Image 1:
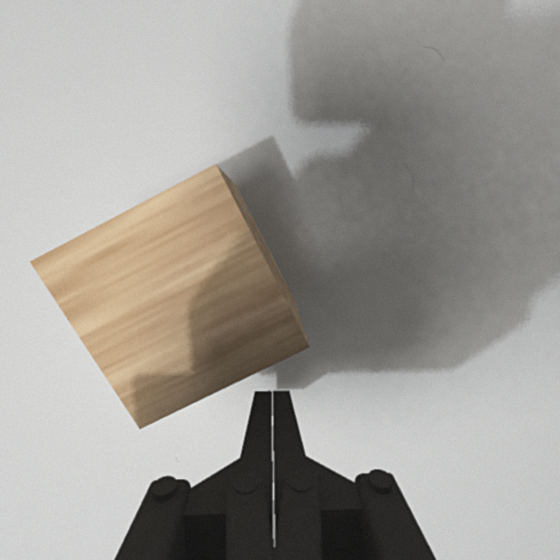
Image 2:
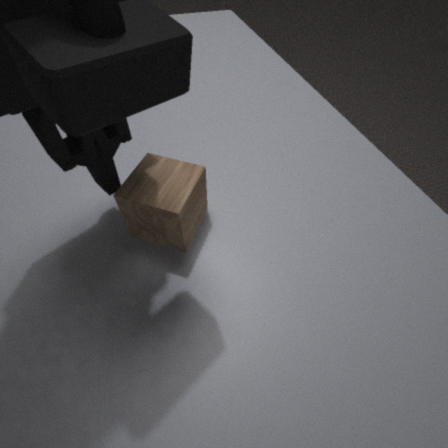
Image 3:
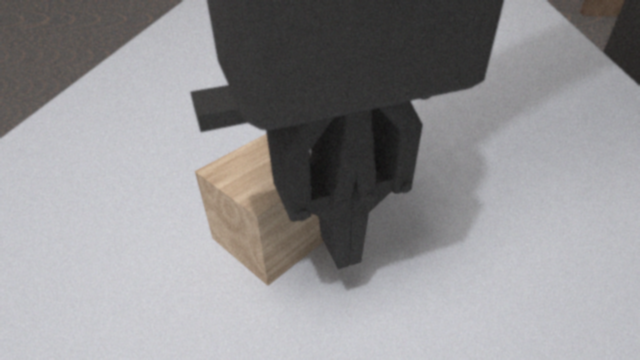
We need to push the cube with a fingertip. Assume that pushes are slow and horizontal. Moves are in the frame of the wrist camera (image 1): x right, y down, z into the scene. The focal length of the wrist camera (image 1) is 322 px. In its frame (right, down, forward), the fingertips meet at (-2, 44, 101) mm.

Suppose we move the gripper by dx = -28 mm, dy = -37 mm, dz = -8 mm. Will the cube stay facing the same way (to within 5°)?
No

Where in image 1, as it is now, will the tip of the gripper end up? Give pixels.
(176, 306)

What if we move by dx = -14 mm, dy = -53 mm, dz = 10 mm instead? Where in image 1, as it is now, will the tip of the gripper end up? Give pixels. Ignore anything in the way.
(232, 252)

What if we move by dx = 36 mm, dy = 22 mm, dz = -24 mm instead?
(422, 559)

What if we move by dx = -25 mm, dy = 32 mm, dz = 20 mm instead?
(208, 482)

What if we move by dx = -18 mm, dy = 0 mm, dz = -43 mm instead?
(166, 525)
